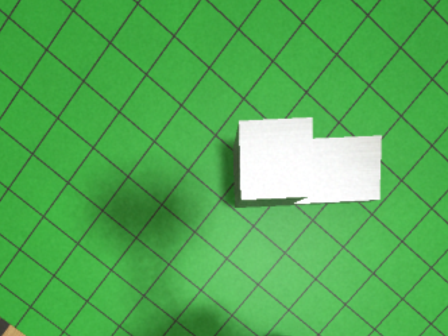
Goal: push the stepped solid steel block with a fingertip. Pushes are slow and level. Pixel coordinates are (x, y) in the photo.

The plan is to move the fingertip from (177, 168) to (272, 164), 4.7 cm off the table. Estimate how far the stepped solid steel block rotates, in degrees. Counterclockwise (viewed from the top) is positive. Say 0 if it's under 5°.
0
